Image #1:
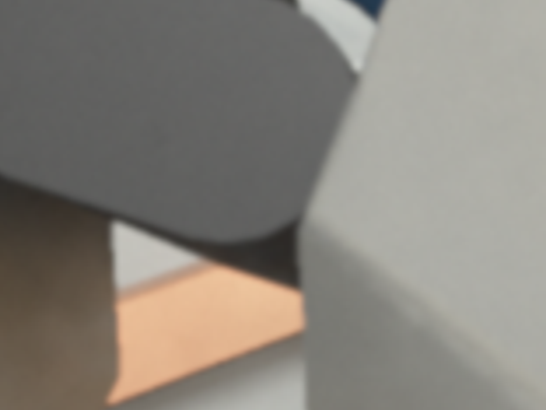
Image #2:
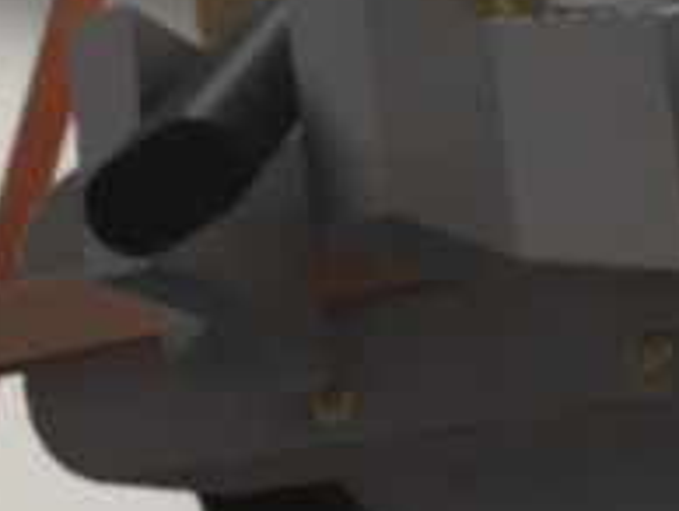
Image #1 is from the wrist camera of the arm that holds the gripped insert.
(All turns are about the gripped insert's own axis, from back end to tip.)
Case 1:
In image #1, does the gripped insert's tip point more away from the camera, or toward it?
away

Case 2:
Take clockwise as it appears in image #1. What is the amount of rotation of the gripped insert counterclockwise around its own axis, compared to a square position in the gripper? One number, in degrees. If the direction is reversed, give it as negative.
-17

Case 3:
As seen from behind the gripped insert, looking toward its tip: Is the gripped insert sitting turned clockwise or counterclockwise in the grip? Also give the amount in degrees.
clockwise, 17°

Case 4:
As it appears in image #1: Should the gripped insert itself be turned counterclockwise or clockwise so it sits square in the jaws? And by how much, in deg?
counterclockwise, 17°
